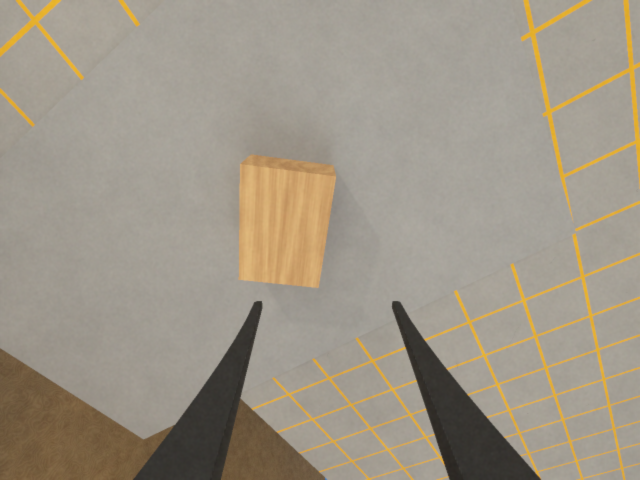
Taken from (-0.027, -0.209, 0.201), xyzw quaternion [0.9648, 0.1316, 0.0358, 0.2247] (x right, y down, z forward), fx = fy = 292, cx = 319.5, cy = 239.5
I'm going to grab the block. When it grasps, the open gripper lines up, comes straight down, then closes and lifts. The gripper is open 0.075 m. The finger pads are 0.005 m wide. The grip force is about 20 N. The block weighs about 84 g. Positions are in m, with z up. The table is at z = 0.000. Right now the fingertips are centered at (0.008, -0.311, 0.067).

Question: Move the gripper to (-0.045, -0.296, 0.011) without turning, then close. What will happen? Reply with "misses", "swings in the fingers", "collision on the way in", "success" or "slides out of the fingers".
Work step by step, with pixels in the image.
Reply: Open fingertips: (205, 221) and (311, 221)
Their height above the table: 0.011 m
Way in: a finger hits the block at (311, 236).
Answer: collision on the way in
